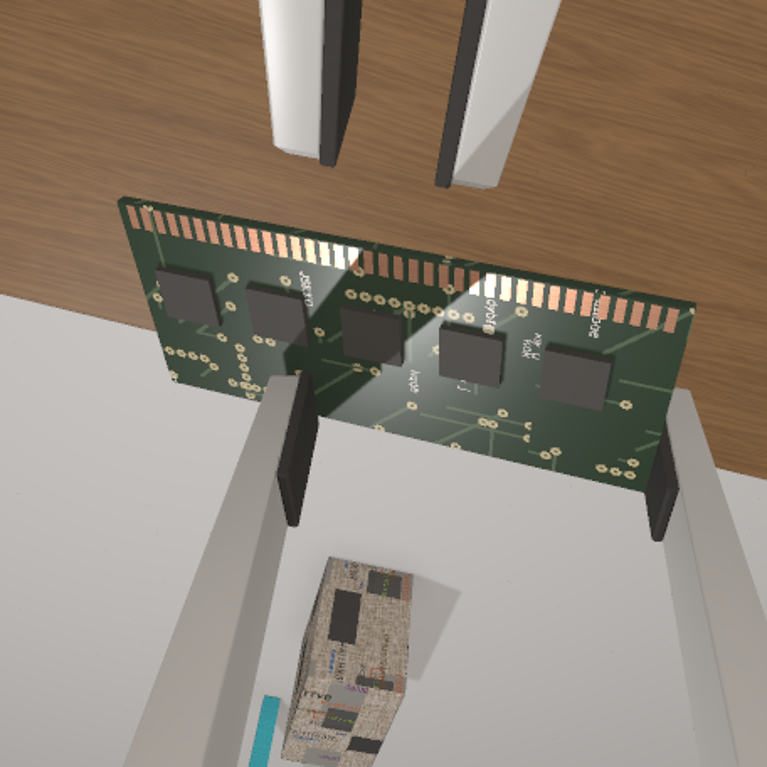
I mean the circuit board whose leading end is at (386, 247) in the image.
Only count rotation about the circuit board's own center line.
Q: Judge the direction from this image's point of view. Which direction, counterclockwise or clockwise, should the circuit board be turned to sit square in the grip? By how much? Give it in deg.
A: Counterclockwise, 14 degrees
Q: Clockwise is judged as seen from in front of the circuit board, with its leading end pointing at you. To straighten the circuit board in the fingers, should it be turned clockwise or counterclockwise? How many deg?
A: Counterclockwise, 14 degrees
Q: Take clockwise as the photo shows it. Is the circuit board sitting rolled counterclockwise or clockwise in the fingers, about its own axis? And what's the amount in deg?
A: Clockwise, 14 degrees
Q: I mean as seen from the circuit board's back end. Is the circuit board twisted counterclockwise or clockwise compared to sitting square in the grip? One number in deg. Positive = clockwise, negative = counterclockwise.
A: -14
